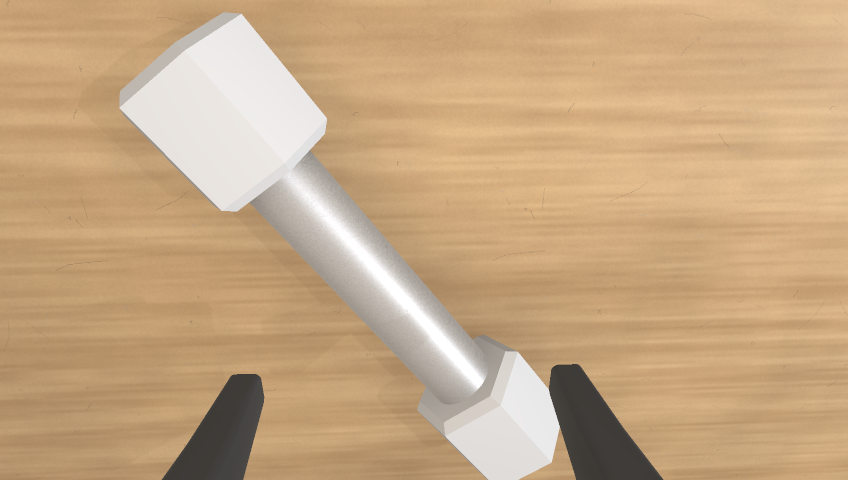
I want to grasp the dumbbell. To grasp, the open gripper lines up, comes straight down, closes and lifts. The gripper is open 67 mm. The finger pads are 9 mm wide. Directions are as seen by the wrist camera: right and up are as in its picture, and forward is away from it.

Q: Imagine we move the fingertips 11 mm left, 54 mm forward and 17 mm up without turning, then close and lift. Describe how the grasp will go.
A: It slips out of the fingers as they lift.

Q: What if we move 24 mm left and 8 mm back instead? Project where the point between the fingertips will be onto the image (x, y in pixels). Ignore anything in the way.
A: (296, 392)

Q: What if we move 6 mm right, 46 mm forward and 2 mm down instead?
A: (429, 351)

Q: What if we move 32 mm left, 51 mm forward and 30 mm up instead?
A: (313, 250)

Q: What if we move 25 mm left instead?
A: (299, 383)
